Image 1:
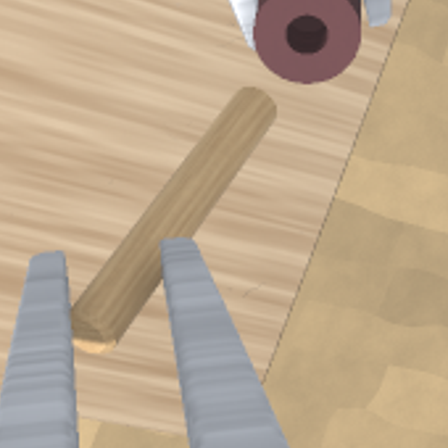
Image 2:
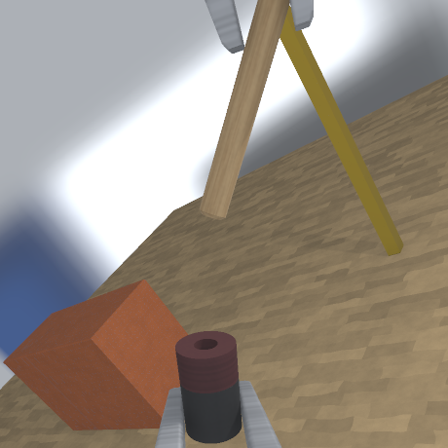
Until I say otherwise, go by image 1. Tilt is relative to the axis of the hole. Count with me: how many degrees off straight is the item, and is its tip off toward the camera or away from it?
13 degrees, toward the camera.
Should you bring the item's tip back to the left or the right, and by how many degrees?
The left, 19°
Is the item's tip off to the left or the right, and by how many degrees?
The right, 19°
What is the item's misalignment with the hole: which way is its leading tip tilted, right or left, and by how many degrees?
Right, 19 degrees
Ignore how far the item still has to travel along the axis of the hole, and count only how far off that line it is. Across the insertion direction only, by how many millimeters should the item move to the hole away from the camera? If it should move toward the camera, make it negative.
+3 mm
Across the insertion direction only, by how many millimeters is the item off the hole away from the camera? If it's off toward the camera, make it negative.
-3 mm
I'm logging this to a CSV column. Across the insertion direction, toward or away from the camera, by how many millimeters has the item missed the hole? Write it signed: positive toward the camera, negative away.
3
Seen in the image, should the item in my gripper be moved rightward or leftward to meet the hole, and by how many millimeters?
Rightward, 5 mm
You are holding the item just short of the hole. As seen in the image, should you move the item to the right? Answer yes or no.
Yes
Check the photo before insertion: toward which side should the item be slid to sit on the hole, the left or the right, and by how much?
The right, 5 mm
